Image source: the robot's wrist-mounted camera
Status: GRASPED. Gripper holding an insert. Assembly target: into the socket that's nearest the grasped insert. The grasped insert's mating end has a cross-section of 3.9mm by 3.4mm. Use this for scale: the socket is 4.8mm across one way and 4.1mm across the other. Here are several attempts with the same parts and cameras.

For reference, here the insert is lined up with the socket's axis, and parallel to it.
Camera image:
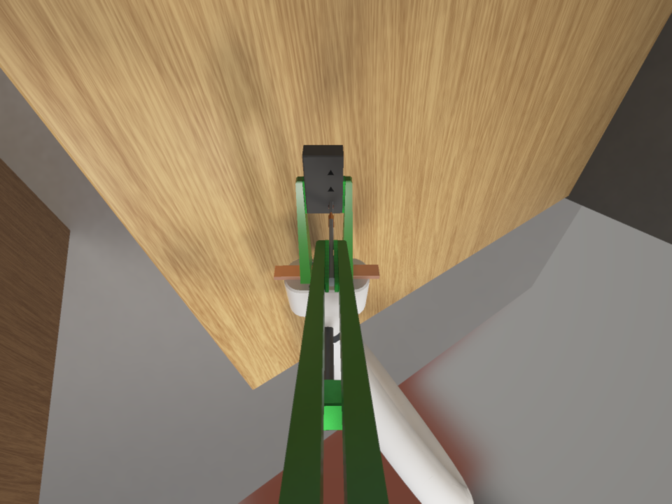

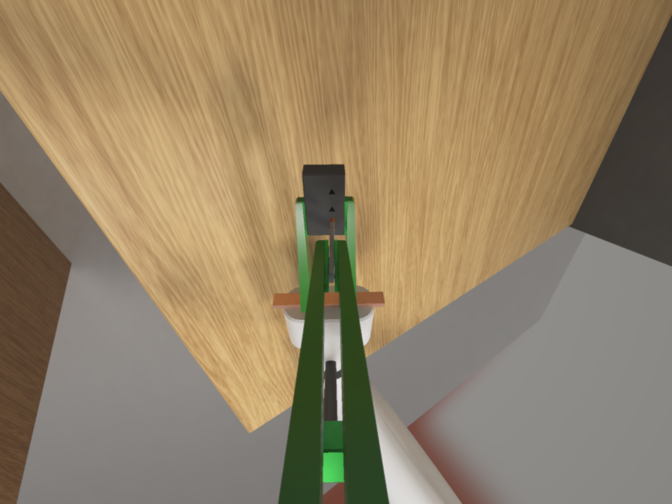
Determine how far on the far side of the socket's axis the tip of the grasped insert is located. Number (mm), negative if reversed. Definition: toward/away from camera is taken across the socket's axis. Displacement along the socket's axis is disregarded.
0

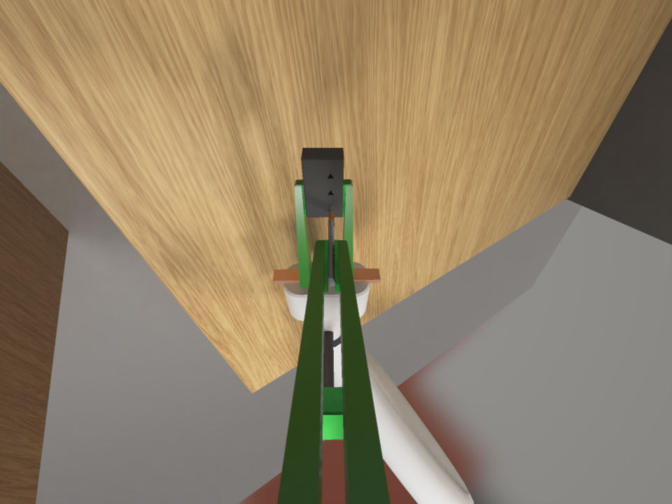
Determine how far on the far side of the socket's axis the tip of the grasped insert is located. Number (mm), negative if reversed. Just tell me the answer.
1

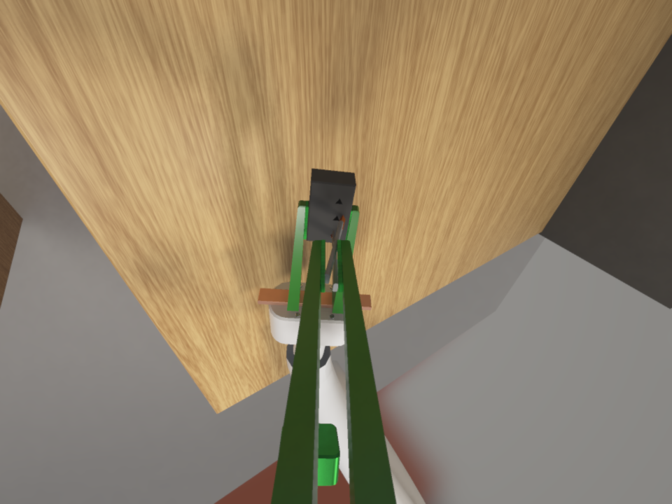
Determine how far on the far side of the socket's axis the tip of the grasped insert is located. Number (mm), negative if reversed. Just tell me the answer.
-1
